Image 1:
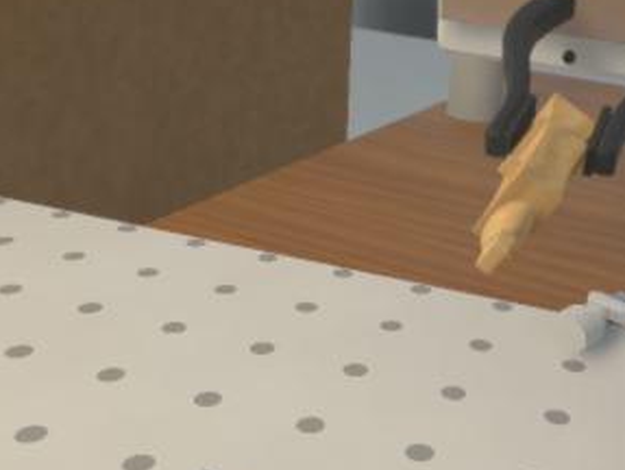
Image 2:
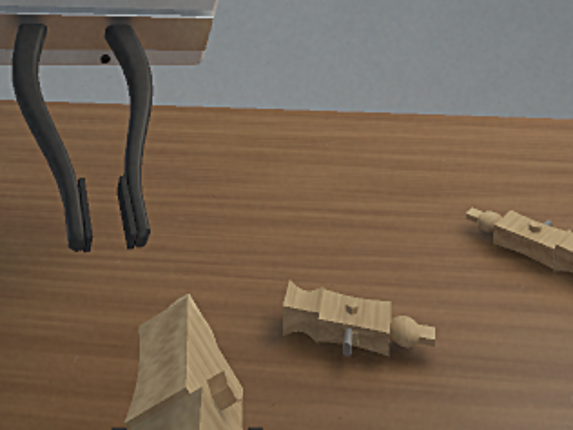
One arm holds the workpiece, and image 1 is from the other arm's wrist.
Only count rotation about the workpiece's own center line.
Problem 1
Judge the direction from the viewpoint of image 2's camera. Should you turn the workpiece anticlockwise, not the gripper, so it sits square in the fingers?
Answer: No

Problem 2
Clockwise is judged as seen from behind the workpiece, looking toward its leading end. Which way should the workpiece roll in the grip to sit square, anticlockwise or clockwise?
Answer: Clockwise

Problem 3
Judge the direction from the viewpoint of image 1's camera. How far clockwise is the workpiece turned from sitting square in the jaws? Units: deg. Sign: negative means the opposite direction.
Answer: +30.8

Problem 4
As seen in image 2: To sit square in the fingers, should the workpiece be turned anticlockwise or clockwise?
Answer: Clockwise

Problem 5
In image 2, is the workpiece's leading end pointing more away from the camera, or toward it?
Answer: Away
